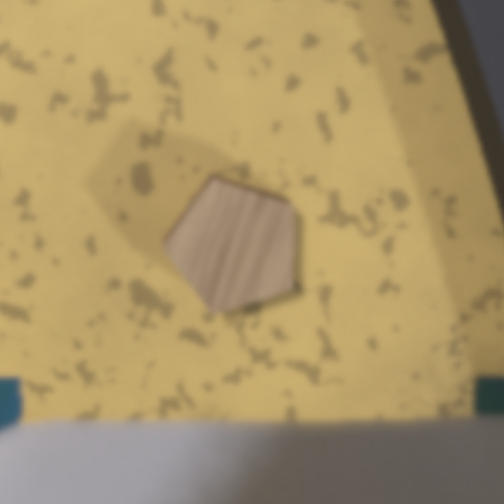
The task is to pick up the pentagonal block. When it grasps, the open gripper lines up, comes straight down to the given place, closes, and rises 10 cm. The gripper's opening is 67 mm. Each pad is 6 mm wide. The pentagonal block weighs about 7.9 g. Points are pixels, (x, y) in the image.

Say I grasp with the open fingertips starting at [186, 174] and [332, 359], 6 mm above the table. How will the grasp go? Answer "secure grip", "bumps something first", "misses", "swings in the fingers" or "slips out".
secure grip
